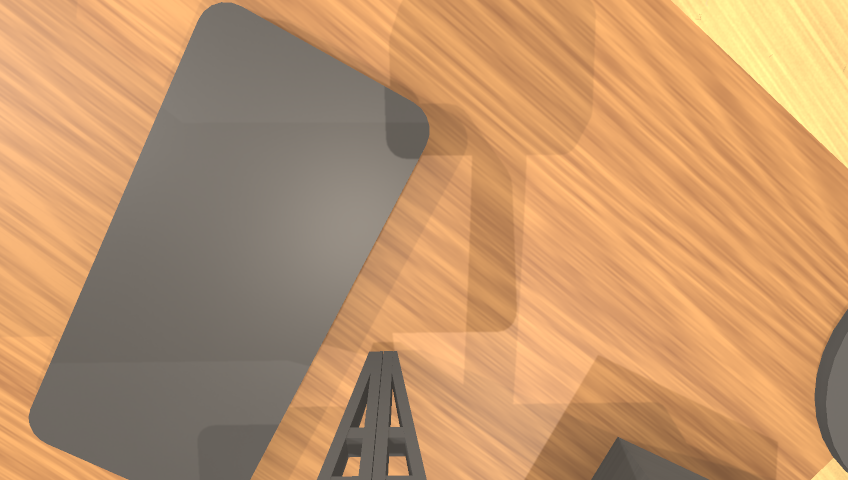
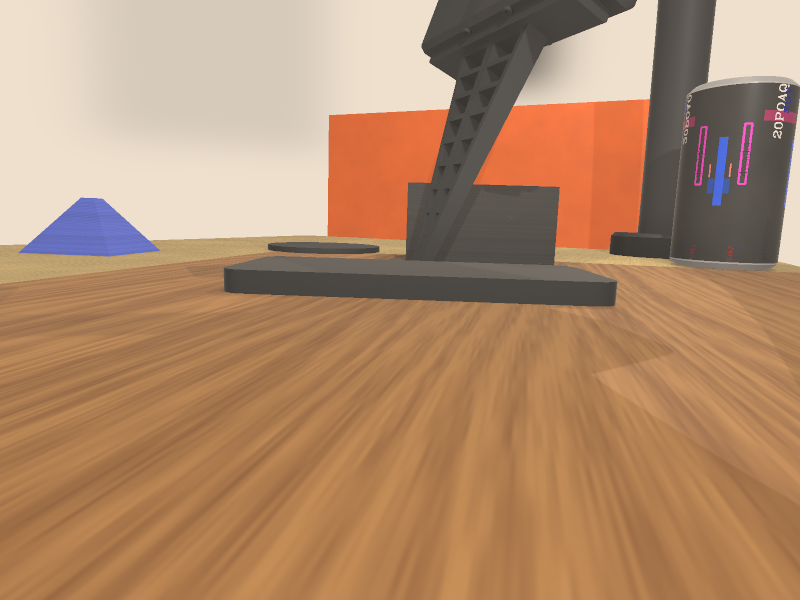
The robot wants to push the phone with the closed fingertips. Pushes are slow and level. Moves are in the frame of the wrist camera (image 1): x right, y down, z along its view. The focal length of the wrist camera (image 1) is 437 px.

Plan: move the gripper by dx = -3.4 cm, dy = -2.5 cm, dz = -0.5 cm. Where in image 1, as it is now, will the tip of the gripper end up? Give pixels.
[263, 275]

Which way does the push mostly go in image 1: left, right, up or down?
left

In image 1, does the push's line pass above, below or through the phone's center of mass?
Above it

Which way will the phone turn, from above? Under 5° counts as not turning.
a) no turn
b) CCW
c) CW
b
